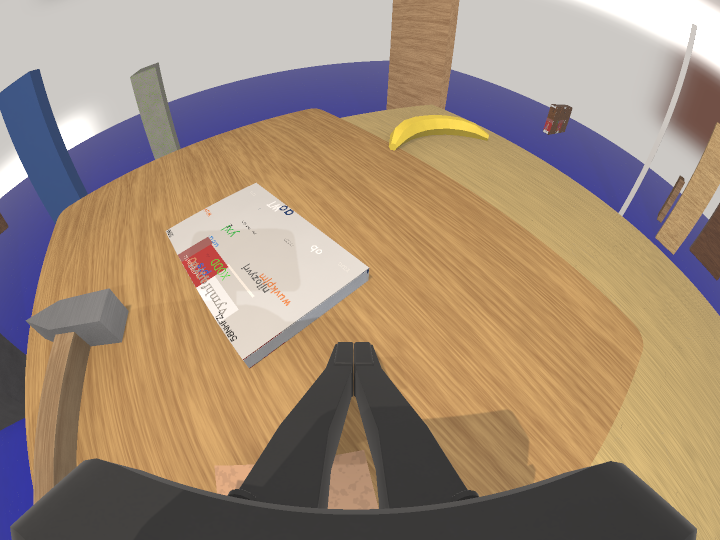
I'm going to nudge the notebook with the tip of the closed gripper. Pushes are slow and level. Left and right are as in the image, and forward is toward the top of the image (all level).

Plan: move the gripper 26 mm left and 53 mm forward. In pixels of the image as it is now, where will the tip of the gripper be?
(313, 277)

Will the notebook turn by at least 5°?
Yes.

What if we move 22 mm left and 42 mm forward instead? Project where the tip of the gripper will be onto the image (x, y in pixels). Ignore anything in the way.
(318, 291)

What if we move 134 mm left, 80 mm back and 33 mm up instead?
(61, 446)

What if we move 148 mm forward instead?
(356, 191)

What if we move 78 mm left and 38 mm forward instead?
(228, 293)

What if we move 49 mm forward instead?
(354, 282)

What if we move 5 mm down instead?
(353, 361)
